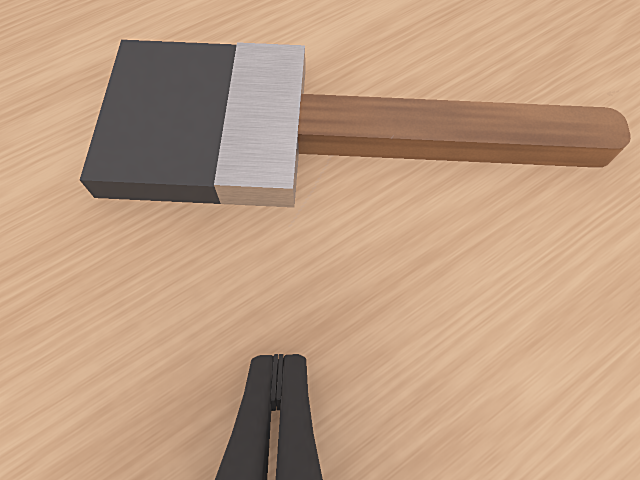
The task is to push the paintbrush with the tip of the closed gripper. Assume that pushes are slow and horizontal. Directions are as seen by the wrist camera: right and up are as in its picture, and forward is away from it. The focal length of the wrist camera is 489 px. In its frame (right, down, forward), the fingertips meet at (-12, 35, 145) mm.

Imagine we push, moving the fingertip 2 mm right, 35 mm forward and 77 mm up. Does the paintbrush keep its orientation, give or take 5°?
Yes
